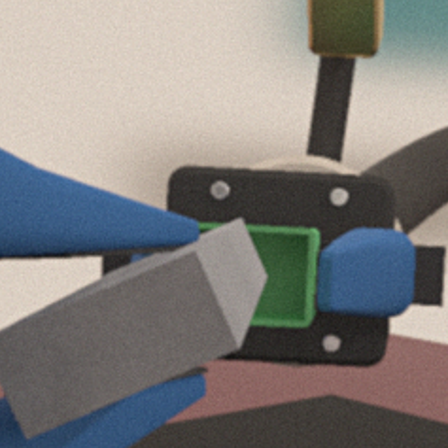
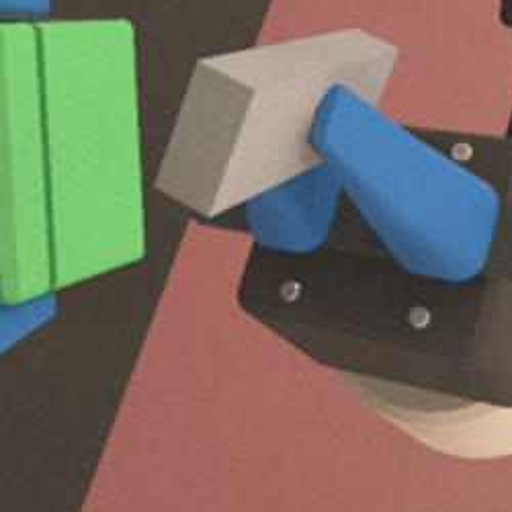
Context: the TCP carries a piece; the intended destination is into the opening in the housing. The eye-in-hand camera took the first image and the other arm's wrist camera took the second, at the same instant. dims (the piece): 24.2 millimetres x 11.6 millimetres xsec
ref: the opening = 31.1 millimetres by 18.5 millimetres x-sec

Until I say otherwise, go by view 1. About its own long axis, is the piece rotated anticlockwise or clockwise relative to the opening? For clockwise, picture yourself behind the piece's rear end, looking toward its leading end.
anticlockwise
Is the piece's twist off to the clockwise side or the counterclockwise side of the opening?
counterclockwise
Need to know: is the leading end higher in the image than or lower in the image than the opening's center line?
higher
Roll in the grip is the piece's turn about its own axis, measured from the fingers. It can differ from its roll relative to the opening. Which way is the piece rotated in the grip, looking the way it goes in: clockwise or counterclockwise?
counterclockwise
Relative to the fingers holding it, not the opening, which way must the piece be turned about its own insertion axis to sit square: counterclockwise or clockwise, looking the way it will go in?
Clockwise
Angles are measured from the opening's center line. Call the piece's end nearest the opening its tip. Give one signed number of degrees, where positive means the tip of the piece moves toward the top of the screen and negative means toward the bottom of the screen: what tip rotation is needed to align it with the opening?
-4
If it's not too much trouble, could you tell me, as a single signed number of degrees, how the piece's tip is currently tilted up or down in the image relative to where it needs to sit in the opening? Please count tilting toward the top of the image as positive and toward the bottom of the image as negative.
+4°
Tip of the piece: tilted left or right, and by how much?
Left by 3°
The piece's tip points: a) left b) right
a
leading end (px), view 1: (191, 273)
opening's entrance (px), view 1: (233, 274)
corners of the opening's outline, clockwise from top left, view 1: (160, 226), (309, 234), (305, 321), (155, 314)
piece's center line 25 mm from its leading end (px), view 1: (172, 291)
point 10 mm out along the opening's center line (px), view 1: (226, 276)
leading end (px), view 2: (203, 139)
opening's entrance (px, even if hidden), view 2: (79, 139)
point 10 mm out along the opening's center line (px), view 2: (122, 131)
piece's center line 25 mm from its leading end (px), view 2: (269, 116)
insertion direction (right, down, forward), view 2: [-0.45, 0.09, -0.89]
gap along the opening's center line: 29.6 mm
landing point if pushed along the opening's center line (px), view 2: (87, 165)
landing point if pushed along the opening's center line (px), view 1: (215, 267)
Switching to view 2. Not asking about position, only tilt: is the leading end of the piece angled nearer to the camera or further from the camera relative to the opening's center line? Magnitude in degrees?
3° nearer
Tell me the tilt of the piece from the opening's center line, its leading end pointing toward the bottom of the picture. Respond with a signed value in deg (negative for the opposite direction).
4
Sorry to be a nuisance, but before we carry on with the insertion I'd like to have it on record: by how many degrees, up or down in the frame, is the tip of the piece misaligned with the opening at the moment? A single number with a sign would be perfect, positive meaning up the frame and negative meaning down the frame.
-4°
